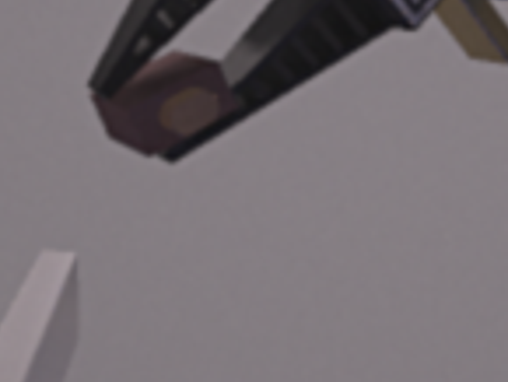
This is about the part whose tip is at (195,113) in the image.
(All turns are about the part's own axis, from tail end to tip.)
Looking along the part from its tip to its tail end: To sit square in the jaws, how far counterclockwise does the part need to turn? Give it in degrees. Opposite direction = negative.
19.3
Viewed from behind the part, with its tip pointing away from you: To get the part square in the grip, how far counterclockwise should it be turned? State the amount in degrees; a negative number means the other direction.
-19.3
